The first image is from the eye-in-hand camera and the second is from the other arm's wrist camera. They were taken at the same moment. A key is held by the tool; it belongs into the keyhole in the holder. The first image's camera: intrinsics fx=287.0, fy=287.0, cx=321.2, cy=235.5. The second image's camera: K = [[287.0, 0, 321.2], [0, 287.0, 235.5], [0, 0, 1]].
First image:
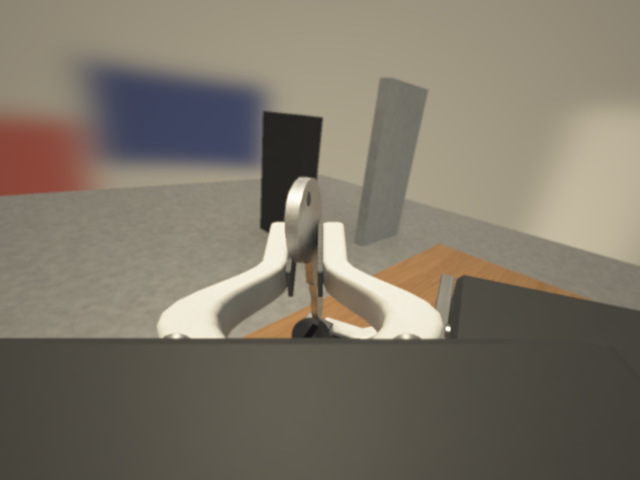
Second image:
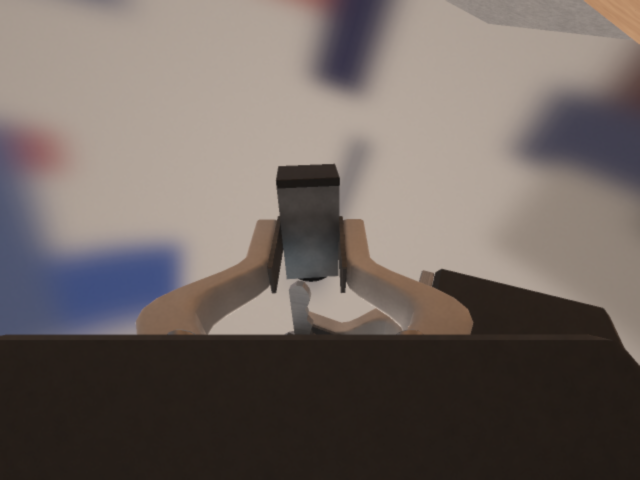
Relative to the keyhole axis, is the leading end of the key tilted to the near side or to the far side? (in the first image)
near side

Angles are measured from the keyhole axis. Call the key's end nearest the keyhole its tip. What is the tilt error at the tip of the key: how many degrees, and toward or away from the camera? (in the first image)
2° toward the camera

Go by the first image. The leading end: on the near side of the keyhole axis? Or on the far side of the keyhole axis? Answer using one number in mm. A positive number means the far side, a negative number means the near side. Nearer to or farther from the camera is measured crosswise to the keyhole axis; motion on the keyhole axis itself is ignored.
+3.2

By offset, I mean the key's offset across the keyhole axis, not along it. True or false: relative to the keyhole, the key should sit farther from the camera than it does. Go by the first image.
False

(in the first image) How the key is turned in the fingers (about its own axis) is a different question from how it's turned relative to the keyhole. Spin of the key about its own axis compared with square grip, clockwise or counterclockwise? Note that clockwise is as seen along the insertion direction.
clockwise

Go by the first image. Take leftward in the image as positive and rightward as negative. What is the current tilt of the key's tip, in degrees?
-4°

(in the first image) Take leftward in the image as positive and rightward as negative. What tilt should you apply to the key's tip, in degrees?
4°

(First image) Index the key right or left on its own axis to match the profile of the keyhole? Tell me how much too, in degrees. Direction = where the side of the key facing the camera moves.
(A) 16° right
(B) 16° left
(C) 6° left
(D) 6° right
B

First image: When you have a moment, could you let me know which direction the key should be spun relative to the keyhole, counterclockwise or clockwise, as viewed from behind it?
Clockwise
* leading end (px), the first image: (318, 316)
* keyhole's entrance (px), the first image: (310, 333)
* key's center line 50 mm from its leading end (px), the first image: (302, 197)
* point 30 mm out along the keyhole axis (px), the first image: (307, 278)
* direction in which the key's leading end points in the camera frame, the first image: [0.08, 0.80, 0.59]
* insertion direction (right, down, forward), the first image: [0.00, 0.78, 0.62]
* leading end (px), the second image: (300, 283)
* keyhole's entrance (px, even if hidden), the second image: (311, 267)
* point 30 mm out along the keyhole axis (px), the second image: (314, 326)
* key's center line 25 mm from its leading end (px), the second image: (304, 326)
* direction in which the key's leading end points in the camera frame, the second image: [-0.02, -0.79, -0.61]
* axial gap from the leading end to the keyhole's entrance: 5.8 mm
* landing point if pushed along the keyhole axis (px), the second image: (298, 270)
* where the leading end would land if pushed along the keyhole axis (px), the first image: (318, 325)
